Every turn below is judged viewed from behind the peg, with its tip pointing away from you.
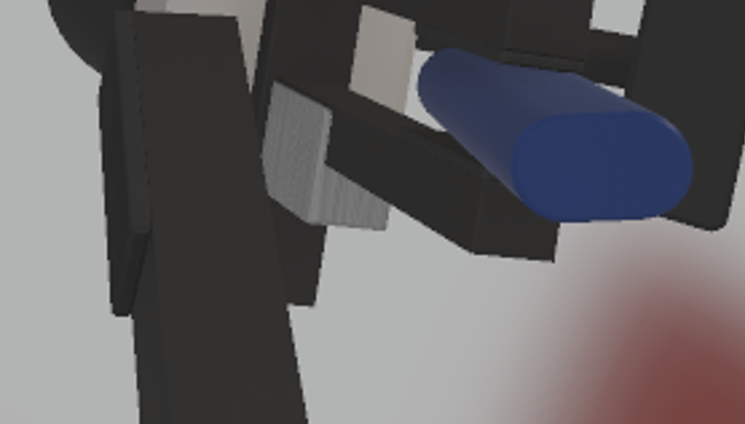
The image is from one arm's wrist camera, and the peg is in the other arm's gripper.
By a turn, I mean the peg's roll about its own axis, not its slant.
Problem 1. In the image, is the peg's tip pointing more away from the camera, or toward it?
toward

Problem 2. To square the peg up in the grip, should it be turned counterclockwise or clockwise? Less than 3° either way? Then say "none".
counterclockwise

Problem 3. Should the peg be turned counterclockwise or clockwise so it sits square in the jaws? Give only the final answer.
counterclockwise
